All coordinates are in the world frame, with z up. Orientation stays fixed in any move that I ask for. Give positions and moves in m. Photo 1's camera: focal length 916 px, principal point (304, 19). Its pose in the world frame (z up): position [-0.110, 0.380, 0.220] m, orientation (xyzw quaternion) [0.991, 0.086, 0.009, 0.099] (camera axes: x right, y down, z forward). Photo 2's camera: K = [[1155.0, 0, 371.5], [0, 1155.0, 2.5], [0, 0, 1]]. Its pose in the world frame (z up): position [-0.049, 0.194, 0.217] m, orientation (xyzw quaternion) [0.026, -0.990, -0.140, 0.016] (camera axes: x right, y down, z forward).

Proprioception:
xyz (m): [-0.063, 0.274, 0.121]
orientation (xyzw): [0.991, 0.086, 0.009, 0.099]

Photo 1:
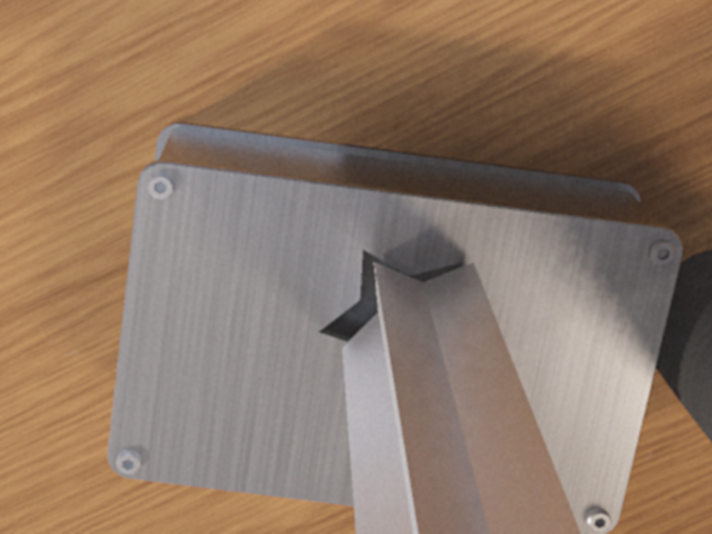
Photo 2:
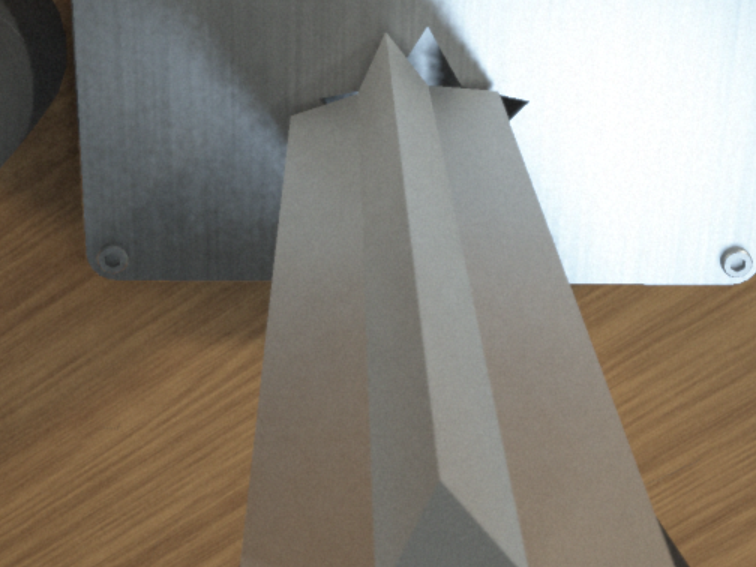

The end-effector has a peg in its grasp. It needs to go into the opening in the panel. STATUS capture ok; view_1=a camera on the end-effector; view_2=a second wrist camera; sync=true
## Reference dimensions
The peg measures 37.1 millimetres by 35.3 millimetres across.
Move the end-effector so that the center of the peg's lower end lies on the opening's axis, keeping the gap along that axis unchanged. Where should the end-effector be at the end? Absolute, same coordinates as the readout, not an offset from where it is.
[-0.068, 0.274, 0.121]

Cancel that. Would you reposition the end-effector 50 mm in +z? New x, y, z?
[-0.063, 0.274, 0.171]
